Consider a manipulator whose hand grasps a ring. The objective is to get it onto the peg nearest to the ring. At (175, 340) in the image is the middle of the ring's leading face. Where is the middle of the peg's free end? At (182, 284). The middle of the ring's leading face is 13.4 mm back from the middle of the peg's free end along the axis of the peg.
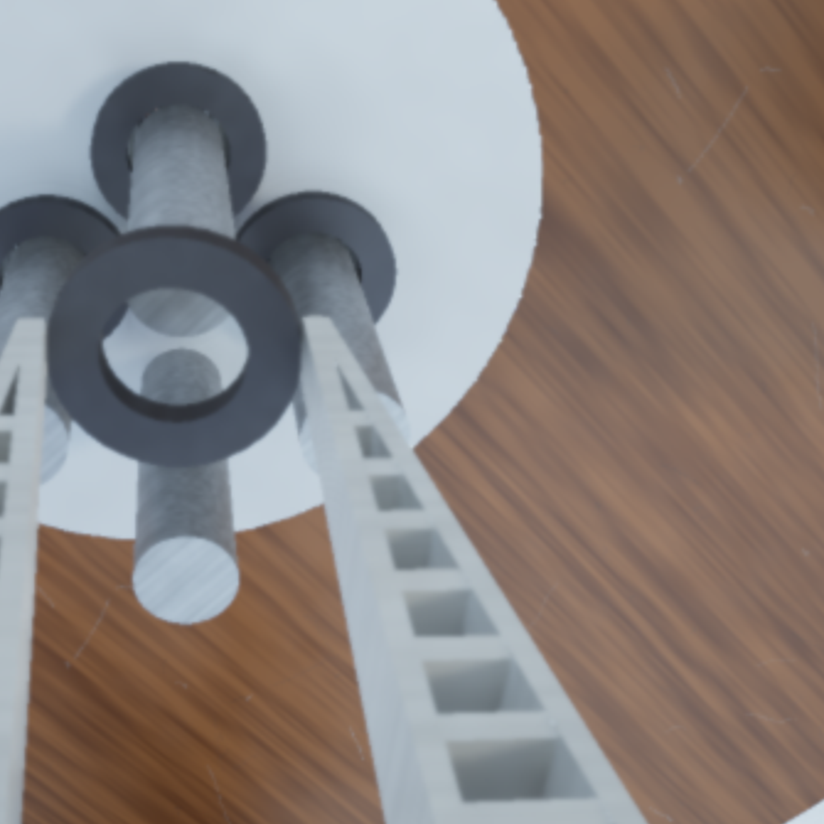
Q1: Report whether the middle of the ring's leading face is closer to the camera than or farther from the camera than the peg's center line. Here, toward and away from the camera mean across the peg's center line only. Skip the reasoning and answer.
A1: Farther
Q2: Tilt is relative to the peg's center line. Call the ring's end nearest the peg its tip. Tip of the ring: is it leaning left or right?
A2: Right.
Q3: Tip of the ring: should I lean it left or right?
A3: Left.
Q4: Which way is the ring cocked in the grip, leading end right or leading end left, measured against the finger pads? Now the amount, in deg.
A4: 8 deg right
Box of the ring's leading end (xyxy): [51, 224, 300, 447]
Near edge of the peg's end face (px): (181, 230)
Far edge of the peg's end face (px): (183, 337)
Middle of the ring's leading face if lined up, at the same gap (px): (183, 328)
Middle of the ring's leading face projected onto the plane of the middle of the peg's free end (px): (174, 296)
